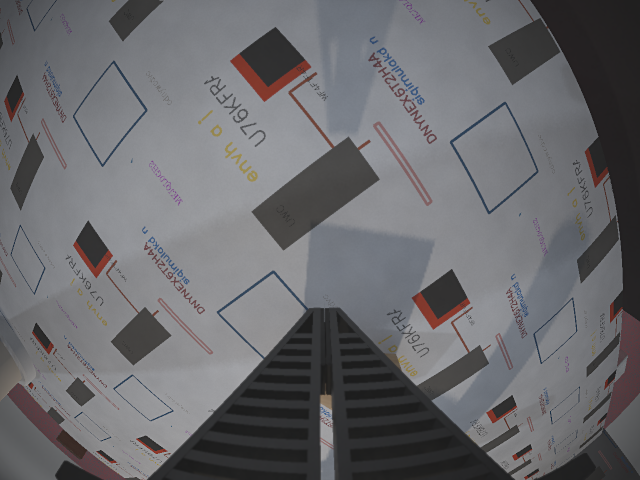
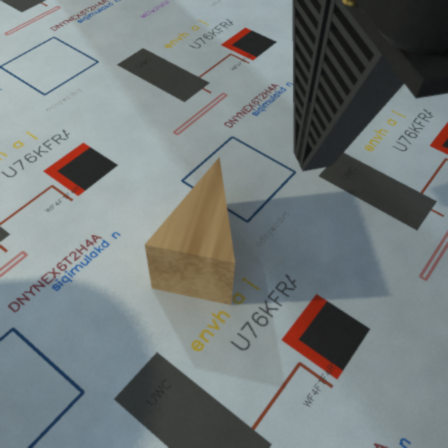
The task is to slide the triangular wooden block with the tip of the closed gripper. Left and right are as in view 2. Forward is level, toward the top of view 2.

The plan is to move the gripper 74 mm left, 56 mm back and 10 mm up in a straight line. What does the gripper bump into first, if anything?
Nothing
